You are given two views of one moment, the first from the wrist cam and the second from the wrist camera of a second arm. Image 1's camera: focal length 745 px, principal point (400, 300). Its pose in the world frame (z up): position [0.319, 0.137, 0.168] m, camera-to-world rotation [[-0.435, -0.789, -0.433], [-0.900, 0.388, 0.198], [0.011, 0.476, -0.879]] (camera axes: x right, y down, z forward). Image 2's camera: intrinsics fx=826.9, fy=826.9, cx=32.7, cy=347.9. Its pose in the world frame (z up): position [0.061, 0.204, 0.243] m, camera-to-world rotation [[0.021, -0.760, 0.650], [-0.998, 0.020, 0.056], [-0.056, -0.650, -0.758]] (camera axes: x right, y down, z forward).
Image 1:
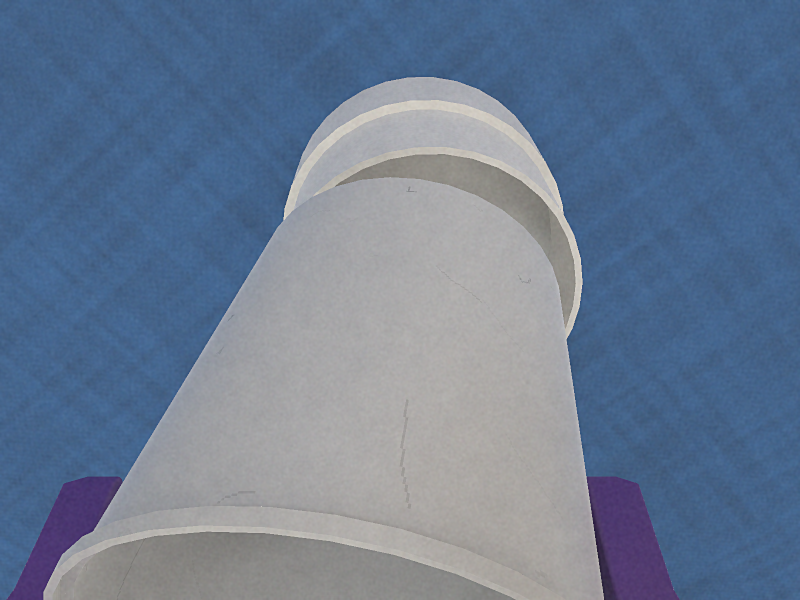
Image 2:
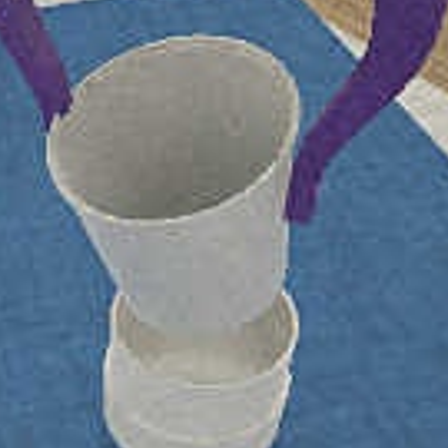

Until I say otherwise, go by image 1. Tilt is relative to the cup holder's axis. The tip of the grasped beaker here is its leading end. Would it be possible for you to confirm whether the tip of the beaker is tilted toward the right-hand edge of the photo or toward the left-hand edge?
It is tilted toward the right-hand edge.

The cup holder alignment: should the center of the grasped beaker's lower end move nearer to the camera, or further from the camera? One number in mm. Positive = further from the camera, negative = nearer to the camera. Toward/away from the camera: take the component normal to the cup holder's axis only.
6.7

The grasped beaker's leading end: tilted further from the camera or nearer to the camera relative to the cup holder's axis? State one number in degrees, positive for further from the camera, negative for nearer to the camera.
-13

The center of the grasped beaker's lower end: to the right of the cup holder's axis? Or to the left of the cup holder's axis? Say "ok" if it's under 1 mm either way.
Left

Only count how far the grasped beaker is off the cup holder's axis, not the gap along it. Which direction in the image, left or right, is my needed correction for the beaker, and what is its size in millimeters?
Right, 4.1 mm
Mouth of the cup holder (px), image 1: (428, 296)
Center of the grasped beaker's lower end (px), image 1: (407, 304)
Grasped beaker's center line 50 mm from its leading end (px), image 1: (355, 560)
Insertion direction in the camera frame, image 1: [-0.01, -0.48, 0.88]
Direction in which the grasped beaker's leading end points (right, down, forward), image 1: [0.15, -0.67, 0.73]
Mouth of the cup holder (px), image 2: (203, 316)
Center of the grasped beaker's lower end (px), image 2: (201, 268)
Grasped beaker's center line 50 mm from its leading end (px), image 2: (176, 164)
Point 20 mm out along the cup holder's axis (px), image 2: (209, 273)
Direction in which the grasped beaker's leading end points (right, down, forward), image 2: [0.30, 0.50, 0.81]
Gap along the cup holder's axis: 15.1 mm
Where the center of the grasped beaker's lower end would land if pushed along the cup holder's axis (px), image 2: (196, 299)
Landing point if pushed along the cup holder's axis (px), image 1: (406, 267)

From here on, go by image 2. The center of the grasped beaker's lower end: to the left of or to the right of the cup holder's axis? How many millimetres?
Left, 3.0 mm
